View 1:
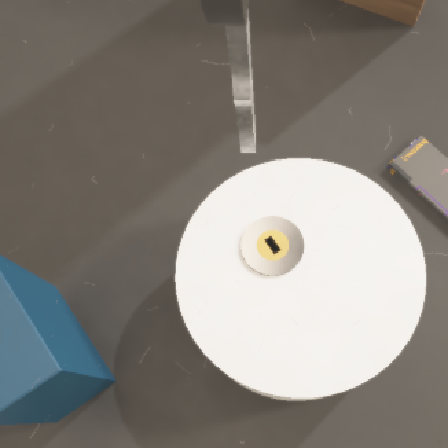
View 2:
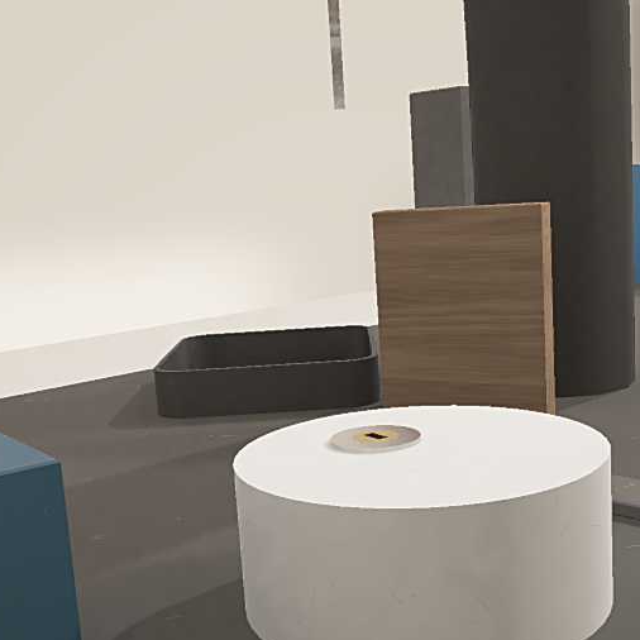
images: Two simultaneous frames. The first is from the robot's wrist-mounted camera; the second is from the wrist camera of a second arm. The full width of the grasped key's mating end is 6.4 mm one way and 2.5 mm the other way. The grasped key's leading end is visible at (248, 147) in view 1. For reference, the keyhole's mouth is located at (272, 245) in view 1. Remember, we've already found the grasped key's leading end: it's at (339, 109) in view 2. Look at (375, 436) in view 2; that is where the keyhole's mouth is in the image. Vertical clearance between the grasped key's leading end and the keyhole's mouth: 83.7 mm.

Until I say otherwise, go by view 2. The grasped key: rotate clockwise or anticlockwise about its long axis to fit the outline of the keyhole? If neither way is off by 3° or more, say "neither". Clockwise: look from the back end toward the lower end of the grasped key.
Anticlockwise
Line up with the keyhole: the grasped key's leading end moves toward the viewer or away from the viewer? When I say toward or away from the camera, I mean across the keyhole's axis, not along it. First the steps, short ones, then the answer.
View 2: lower end at (339, 109), keyhole at (375, 436)
View 1: lower end at (248, 147), keyhole at (272, 245)
Let g be the gap along the axis, d the offset away from view 2's camera, and s the offset to the right in view 2
s ≈ -4.1 mm
In view 2 it looks 77.3 mm out along the axis: 0.97 g + 0.25 d = 77.3
In view 1 it looks 17.6 mm out along the axis: 0.37 g + 0.93 d - 0.03 s = 17.6
Solving: g = 83.4 mm, d = -14.4 mm
Answer: Away
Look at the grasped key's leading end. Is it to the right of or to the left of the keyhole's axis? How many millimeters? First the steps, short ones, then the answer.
Lower end at (339, 109), keyhole at (375, 436)
Gap along the axis ≈ 83.7 mm
Pushed straight in, it lands at (360, 451)
Its miss has a component of 15.7 px to the left
Scale that way ≈ 3.88 px/mm
Offset = 15.7 / 3.88 = 4.0 mm
Answer: Left, 4.0 mm
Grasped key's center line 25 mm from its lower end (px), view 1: (238, 28)
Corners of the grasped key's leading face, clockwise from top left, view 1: (241, 143), (255, 143), (255, 152), (241, 152)
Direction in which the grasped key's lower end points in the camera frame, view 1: [0.00, 0.22, 0.98]
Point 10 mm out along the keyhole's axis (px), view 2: (373, 399)
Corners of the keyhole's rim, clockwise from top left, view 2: (362, 435), (372, 432), (388, 437), (378, 439)
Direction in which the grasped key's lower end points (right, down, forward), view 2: [0.06, 0.98, 0.17]
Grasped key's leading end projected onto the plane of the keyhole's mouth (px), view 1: (260, 282)
